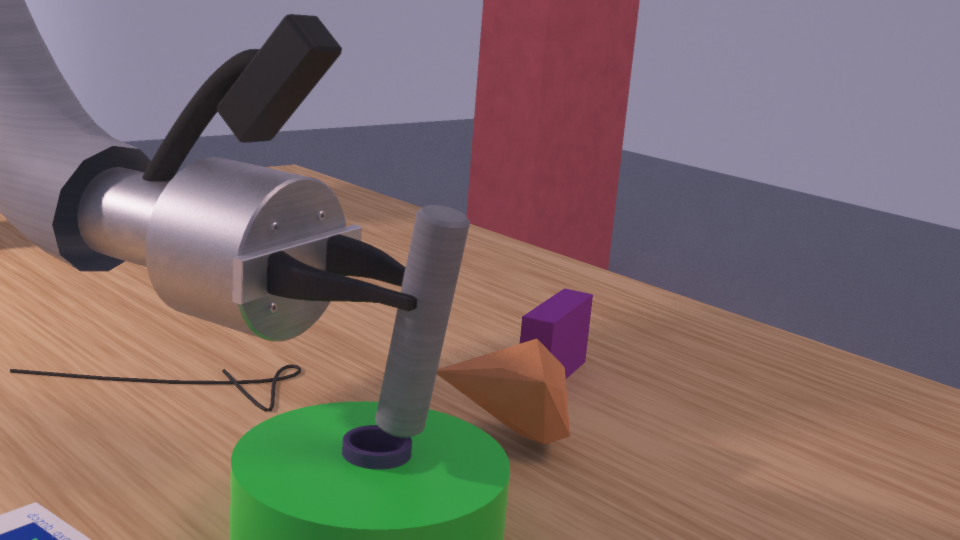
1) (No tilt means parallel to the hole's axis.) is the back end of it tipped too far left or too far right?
right

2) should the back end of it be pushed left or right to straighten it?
left

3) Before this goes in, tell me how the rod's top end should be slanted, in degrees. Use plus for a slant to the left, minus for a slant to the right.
+7°

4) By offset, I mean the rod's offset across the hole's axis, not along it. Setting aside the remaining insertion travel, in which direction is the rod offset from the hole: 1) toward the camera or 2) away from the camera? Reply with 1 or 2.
1

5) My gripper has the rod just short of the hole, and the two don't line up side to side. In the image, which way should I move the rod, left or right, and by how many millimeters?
Left, 10.0 mm

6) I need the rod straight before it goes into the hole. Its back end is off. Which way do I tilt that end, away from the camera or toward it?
Away from the camera.
